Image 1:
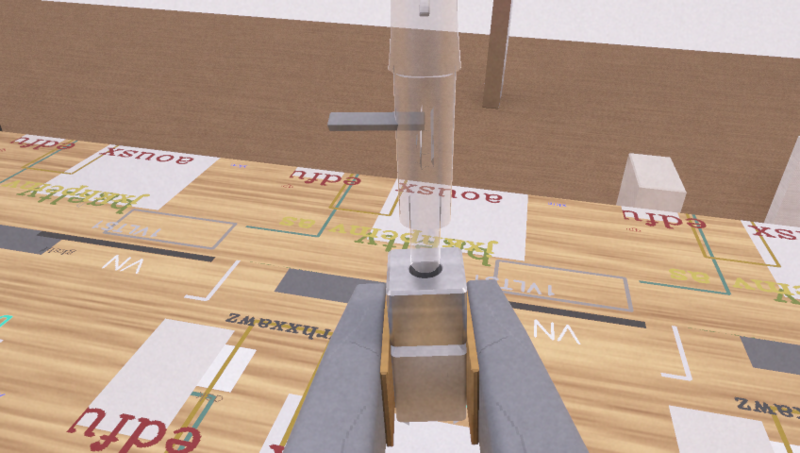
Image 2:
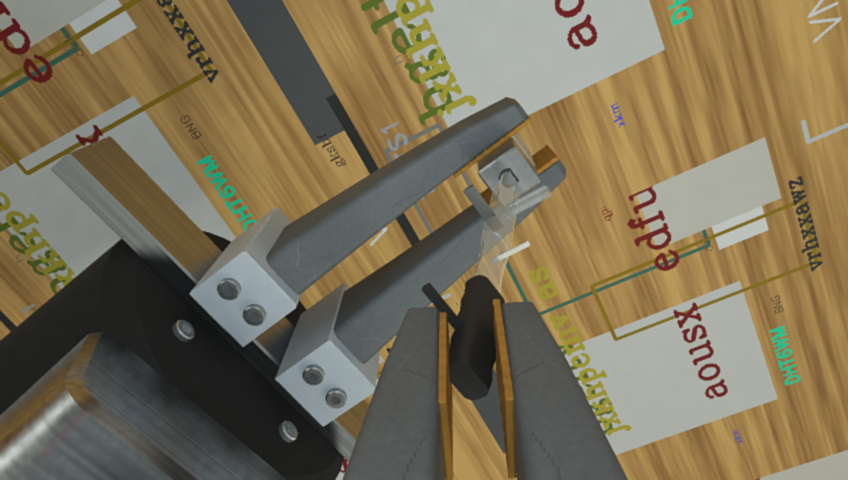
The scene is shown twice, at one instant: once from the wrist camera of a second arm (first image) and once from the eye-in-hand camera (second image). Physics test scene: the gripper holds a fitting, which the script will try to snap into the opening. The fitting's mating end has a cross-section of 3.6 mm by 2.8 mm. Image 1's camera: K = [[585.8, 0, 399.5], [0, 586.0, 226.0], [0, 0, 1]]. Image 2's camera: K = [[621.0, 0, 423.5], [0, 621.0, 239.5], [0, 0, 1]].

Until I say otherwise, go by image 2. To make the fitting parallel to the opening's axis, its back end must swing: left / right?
right
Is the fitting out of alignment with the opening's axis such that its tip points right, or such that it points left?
right
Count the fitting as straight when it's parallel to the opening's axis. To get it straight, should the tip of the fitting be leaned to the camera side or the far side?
Lean it 6° to the far side.
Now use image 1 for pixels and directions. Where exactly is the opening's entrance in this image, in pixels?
(425, 267)
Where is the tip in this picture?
(425, 262)
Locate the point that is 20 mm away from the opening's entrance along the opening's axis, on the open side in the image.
(419, 113)
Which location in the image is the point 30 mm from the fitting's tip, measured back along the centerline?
(424, 28)
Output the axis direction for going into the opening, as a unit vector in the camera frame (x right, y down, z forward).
[0.05, 0.85, 0.52]
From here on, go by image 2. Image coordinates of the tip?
(509, 178)
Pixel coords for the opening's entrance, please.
(509, 177)
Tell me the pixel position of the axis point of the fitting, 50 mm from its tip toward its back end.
(476, 335)
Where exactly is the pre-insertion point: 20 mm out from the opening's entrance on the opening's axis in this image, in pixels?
(515, 212)
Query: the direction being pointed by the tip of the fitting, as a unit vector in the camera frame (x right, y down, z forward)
[0.21, -0.52, 0.83]
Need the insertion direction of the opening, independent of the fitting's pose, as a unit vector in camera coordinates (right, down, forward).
[0.07, -0.40, 0.91]
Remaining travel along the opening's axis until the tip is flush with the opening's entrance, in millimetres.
1 mm
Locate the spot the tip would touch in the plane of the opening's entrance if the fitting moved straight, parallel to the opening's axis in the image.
(509, 177)
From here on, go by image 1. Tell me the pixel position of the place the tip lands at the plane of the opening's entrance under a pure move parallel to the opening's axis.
(425, 267)
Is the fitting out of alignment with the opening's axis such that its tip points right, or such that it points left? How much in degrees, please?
left, 1°
